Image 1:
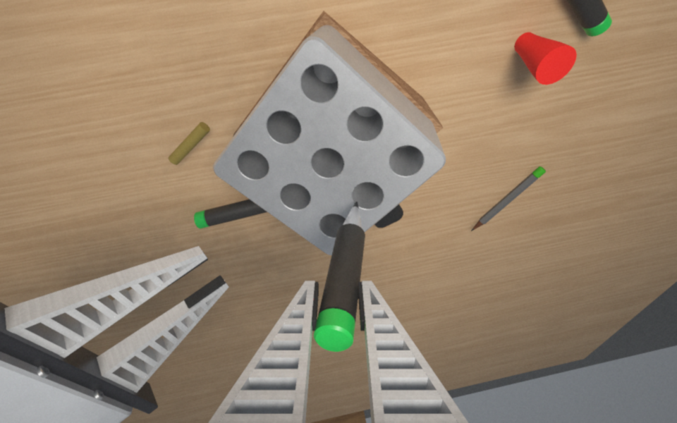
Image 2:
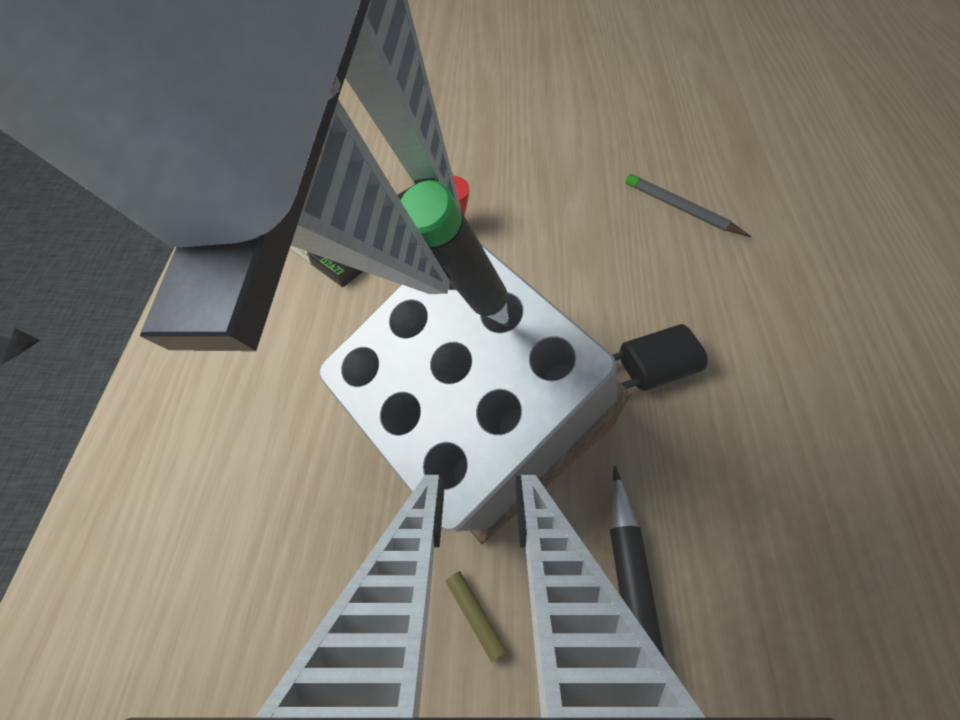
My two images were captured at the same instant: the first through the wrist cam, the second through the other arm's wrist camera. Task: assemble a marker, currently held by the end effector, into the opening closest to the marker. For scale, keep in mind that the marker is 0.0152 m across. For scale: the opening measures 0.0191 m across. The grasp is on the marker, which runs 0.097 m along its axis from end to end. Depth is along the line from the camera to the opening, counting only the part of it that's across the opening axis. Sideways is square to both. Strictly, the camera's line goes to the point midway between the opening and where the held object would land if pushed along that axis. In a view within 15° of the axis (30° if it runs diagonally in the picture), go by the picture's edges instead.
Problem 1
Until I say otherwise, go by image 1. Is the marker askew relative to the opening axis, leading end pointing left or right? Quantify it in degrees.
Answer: 2.0° right
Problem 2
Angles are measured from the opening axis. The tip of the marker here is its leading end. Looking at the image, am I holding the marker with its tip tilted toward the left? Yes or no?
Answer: No
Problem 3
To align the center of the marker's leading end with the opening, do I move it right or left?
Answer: right
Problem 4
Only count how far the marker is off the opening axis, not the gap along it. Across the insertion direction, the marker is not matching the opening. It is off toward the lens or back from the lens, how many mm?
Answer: Back from the lens, 4 mm.
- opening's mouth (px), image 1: (367, 196)
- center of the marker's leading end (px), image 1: (356, 202)
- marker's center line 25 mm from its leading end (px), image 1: (352, 226)
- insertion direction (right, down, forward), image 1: [0.10, -0.53, 0.84]
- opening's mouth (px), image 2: (501, 312)
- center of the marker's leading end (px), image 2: (507, 324)
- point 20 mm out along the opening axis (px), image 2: (490, 293)
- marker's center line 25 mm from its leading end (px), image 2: (493, 304)
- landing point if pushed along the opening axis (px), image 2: (508, 326)
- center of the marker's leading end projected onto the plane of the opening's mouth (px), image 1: (356, 200)
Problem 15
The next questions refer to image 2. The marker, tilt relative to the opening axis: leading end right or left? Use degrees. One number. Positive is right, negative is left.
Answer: 1.1
